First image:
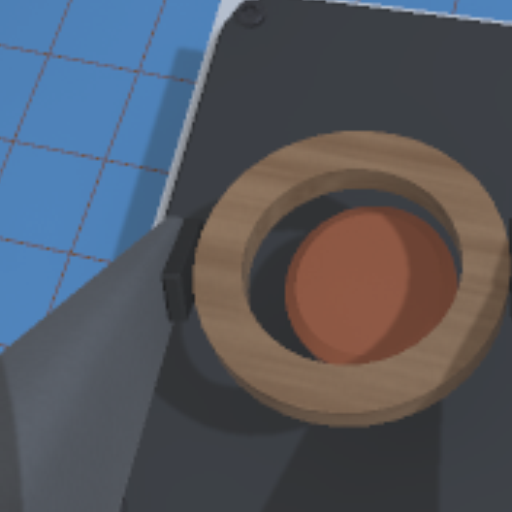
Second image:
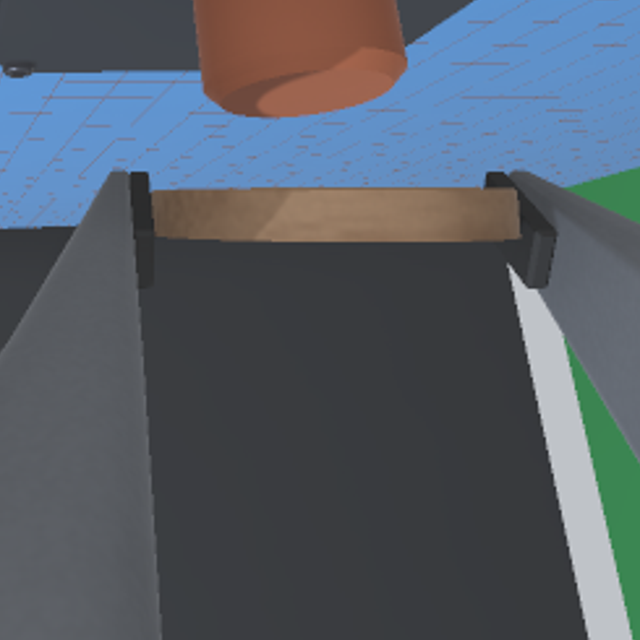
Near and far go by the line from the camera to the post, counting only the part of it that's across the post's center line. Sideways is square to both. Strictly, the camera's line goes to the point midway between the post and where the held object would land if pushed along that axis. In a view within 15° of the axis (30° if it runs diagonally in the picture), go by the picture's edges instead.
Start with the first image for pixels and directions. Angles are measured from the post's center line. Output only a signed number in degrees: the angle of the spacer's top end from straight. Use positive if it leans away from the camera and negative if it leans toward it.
6

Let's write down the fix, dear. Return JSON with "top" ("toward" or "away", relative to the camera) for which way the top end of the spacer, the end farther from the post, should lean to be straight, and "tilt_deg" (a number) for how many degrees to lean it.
{"top": "toward", "tilt_deg": 6}

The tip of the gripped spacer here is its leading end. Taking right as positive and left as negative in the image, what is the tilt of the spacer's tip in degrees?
-8°

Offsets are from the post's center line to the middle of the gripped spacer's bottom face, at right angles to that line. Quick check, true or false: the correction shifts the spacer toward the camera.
False

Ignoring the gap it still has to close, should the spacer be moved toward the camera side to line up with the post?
No
